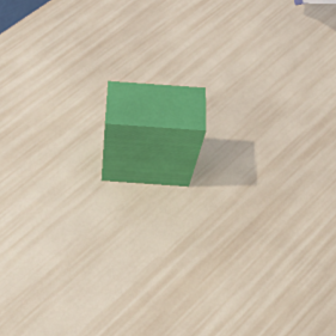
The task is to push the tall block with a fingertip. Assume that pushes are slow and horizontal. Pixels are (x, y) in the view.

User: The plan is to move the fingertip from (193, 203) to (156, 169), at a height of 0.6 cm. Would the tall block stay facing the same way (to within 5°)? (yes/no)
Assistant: no
